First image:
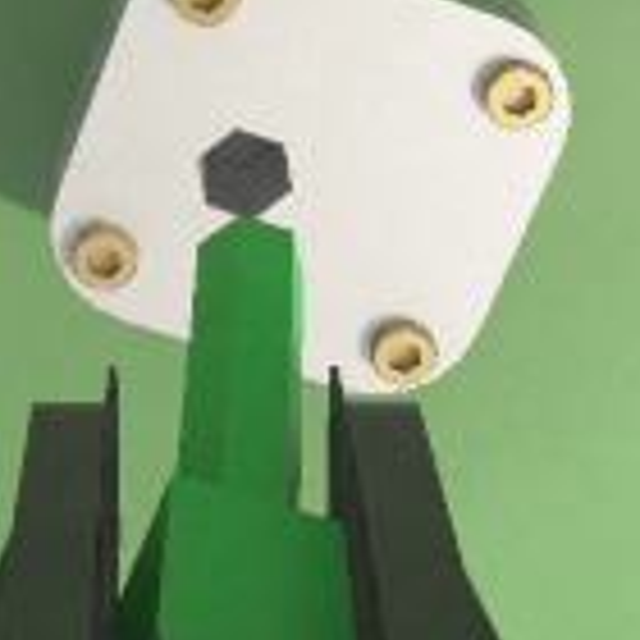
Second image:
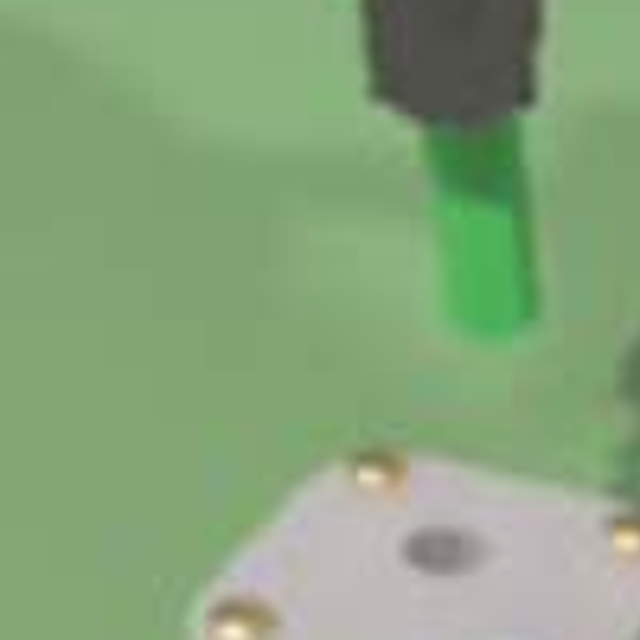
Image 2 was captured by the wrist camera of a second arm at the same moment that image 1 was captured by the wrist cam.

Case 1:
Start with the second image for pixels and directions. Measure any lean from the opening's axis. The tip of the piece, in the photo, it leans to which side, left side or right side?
right
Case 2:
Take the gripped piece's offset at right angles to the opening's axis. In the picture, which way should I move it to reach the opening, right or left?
left
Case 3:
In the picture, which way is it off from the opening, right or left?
right
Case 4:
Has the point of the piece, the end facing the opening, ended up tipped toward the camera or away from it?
Toward the camera
